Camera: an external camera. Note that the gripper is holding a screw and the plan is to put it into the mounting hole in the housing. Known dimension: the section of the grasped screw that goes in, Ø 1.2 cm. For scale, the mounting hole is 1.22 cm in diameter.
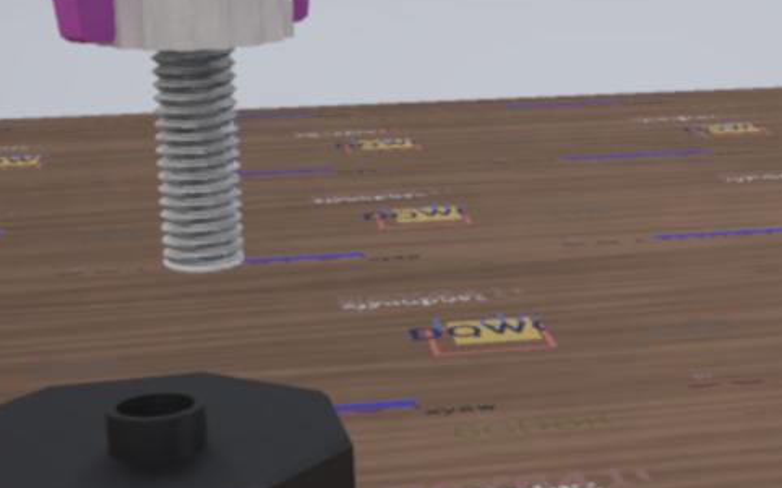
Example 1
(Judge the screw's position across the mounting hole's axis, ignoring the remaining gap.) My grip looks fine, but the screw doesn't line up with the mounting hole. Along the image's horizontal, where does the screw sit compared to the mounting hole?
To the right of it.
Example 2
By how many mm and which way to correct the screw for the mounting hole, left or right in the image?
8.6 mm left
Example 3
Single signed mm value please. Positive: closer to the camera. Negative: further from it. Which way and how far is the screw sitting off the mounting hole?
13.5
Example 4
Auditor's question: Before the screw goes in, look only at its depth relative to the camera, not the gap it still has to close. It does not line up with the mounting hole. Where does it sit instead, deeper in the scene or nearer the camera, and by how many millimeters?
Nearer the camera, 13.5 mm
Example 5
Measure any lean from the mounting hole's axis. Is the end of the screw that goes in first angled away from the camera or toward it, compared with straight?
away
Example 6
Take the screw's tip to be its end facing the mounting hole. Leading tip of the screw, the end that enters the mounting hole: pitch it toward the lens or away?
Toward the lens
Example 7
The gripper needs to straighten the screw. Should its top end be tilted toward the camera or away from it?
away
